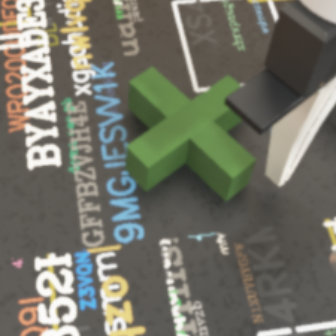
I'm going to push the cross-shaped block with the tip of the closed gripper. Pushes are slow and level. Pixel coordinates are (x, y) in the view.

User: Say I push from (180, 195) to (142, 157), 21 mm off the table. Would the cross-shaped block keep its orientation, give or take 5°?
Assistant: No
